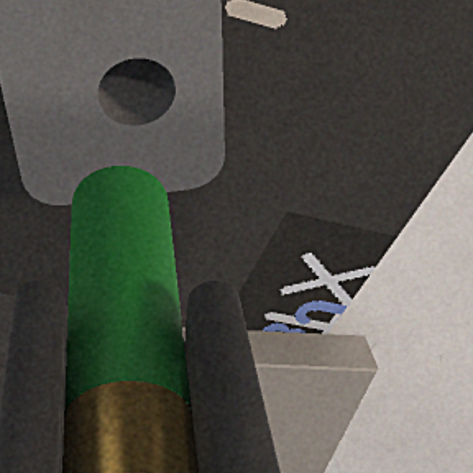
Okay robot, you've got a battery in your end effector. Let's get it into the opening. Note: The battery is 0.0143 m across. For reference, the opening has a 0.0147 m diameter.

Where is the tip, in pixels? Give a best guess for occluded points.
[119, 202]
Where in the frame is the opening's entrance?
[136, 92]
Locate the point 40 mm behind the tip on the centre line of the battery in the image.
[128, 432]
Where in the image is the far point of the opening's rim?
[141, 124]
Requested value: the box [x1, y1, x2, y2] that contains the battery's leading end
[72, 163, 167, 238]
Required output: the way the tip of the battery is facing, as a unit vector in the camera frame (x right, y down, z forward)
[0.00, -0.61, 0.79]
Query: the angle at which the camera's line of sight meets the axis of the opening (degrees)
32°
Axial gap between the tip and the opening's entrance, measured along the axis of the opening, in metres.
0.0362 m
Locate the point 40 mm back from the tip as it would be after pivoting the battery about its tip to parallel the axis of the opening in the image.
[148, 431]
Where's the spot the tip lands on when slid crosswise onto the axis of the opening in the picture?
[159, 216]
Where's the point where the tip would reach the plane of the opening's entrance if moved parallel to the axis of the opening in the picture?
[104, 79]
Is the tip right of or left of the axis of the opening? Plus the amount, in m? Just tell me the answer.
Left, 0.0055 m
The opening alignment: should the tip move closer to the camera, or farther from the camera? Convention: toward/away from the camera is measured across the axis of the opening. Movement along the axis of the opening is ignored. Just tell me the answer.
Farther
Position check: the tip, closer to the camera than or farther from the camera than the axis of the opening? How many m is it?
Closer, 0.0040 m
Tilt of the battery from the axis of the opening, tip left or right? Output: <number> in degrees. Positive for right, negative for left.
+3
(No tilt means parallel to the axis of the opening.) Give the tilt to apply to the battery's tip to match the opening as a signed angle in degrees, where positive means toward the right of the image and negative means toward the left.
-3°
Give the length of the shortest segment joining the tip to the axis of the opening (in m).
0.0068 m
